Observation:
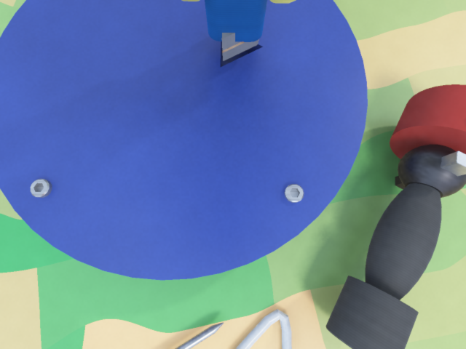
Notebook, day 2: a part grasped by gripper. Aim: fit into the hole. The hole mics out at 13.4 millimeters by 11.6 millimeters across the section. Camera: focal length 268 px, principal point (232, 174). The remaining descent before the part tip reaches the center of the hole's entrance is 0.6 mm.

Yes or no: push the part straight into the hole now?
Yes. It's lined up and straight, so push it straight in.
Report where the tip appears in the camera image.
(234, 44)
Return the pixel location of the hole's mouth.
(234, 46)
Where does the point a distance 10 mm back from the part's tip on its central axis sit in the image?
(235, 14)
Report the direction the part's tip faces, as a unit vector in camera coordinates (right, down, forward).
[-0.01, 0.22, 0.97]
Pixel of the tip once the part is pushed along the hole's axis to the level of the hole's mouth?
(234, 46)
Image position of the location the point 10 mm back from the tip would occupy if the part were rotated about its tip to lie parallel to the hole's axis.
(235, 14)
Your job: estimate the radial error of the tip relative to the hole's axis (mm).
0.0 mm
